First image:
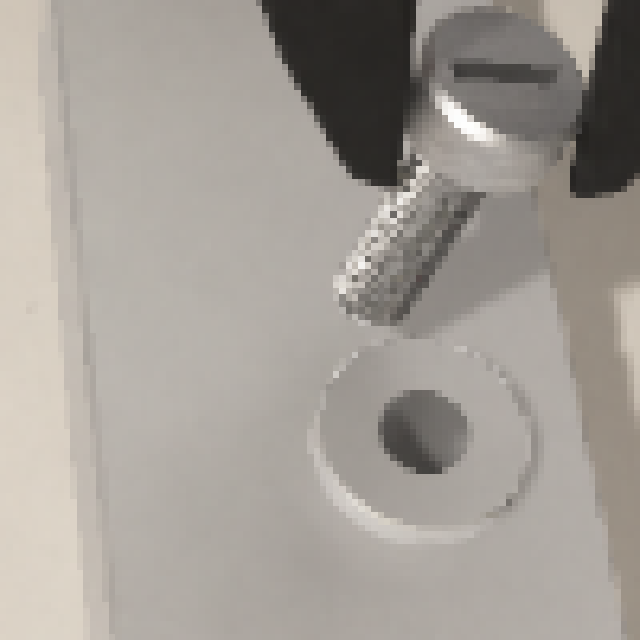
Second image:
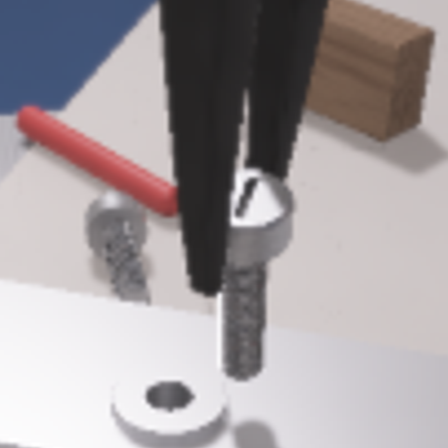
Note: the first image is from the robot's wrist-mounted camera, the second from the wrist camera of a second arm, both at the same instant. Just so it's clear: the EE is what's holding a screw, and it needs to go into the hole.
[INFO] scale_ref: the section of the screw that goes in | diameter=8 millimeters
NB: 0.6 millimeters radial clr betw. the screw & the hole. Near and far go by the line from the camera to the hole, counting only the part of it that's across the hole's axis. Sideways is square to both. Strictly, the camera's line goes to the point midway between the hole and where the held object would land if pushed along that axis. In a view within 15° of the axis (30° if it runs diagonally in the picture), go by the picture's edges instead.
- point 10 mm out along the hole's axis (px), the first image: (445, 383)
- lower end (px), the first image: (372, 294)
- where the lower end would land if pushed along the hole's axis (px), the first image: (362, 324)
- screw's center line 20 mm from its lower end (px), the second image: (243, 281)

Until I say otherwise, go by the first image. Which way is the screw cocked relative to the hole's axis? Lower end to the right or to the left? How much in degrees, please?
7.6° left

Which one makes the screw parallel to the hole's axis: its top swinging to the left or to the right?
left
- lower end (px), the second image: (241, 366)
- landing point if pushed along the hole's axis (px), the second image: (239, 392)

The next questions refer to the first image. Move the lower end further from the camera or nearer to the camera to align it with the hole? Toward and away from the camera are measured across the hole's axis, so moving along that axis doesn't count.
nearer

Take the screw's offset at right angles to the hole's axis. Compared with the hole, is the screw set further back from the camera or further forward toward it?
Further back
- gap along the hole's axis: 0.006 m
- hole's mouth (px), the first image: (424, 431)

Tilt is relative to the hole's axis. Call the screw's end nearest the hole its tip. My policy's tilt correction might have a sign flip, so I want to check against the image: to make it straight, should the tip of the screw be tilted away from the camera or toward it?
The tip should be tilted away from the camera.

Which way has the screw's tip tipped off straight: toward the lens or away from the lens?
Toward the lens, by 3.8°.
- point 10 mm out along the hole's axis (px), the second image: (170, 351)
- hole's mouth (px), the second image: (169, 395)
